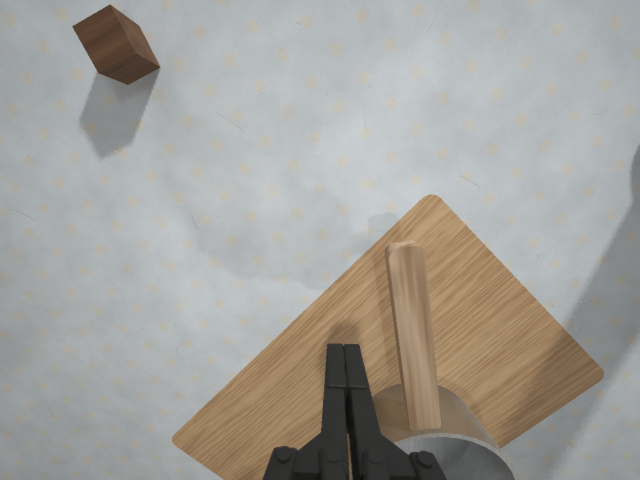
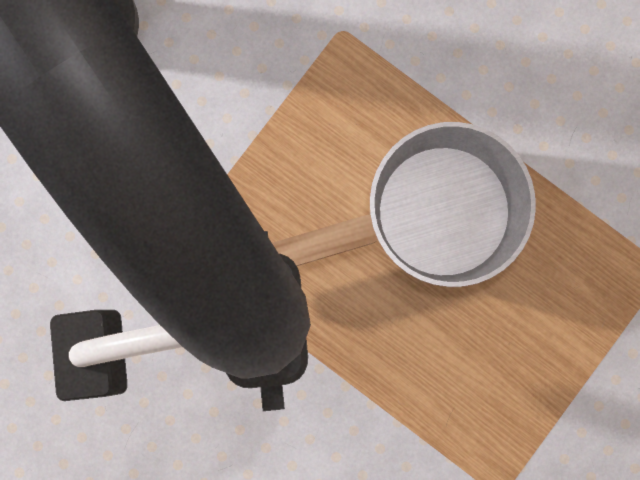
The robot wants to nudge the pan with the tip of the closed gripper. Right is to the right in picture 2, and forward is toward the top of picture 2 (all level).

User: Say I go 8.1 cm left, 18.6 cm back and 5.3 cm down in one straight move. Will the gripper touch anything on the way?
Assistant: No
